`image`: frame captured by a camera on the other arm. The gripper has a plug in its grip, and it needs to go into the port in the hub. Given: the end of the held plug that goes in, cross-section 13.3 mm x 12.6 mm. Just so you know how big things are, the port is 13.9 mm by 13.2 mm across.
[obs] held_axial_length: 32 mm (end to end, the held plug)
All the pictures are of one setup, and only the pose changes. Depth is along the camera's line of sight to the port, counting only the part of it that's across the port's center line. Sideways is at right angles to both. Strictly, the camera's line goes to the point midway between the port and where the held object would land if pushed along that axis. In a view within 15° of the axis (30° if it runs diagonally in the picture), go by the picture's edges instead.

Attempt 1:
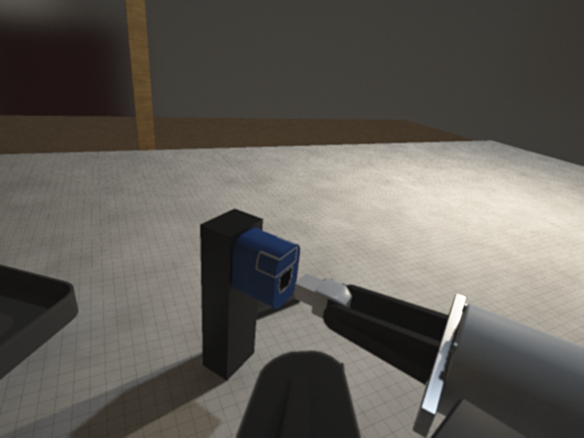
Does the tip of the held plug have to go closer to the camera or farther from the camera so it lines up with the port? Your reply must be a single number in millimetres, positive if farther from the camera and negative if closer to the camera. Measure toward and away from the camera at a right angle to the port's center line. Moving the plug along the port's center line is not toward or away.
0.0
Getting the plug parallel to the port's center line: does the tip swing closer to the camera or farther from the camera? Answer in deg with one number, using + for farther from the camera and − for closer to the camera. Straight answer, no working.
0

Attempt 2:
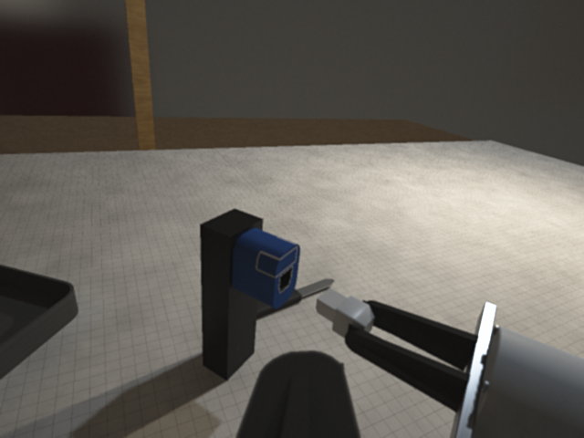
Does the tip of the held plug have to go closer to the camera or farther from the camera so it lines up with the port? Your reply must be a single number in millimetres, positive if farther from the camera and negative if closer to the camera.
-3.6
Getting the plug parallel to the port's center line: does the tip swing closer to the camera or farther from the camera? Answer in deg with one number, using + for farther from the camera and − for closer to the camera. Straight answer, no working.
-7

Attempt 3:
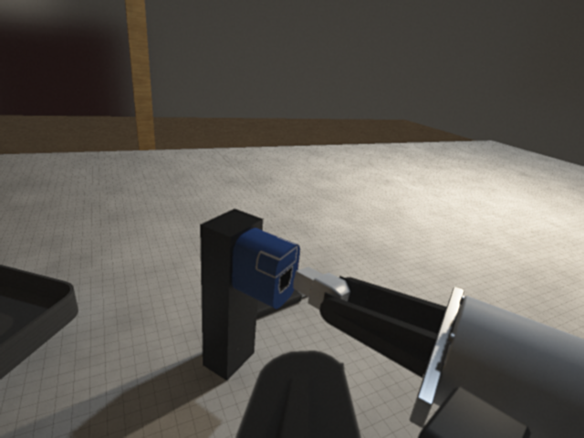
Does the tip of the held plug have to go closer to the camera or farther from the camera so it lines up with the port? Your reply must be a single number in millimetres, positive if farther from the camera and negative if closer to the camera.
-0.5
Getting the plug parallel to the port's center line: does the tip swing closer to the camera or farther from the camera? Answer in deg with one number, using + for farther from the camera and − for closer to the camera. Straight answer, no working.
-6

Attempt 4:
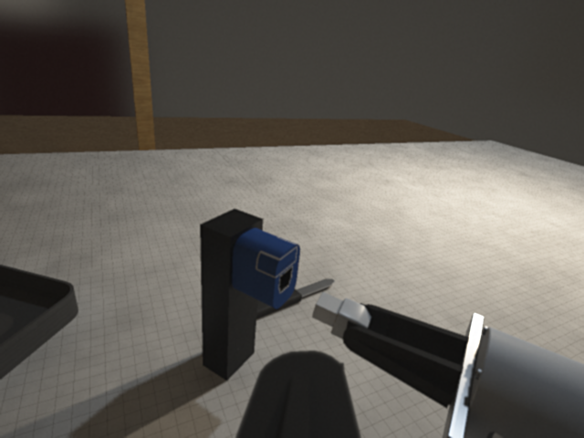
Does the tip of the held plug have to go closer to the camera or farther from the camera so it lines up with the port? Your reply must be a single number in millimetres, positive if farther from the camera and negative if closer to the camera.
-4.8
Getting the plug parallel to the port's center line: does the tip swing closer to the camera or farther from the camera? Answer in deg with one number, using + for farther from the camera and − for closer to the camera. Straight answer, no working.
11

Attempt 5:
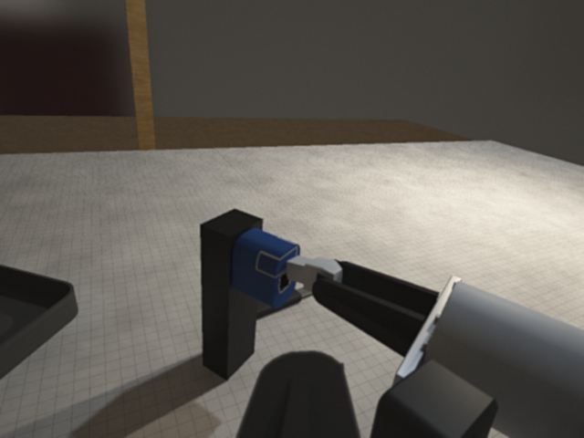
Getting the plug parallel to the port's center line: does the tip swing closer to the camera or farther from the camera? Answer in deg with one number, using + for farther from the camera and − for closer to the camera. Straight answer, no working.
-8

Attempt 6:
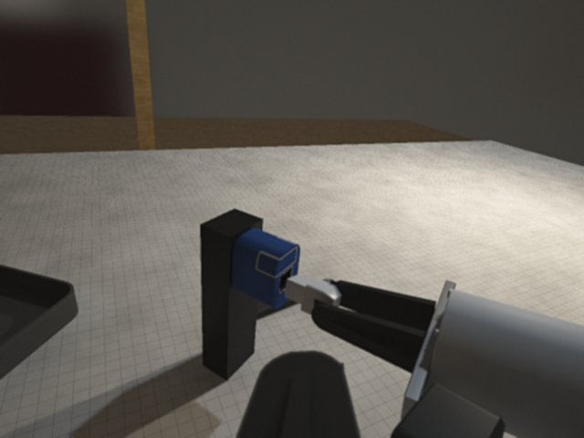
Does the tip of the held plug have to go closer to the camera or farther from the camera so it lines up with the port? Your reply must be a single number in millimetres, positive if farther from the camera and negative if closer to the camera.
-1.8
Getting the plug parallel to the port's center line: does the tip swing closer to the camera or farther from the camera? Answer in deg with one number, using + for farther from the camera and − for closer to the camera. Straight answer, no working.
-3

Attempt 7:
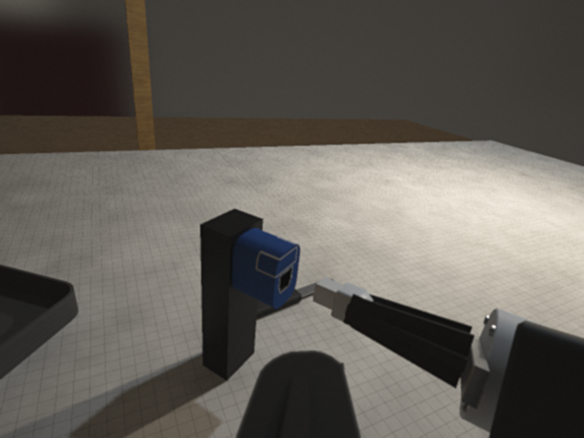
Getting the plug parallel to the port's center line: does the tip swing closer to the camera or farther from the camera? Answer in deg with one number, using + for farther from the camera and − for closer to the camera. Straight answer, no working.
0

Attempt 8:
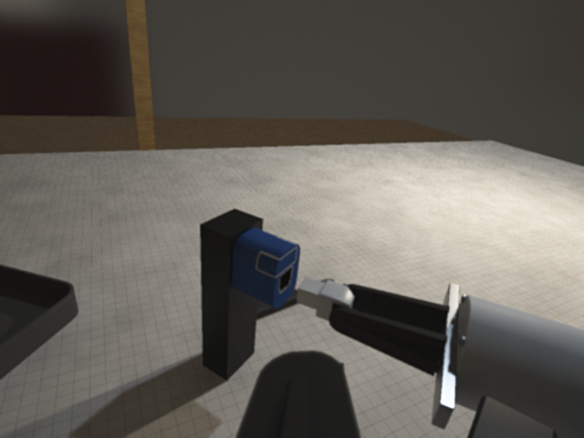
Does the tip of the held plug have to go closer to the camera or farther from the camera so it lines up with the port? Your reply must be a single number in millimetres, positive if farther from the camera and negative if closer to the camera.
-1.6
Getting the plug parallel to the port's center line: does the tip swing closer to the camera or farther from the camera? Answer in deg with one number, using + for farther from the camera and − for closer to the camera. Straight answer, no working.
5
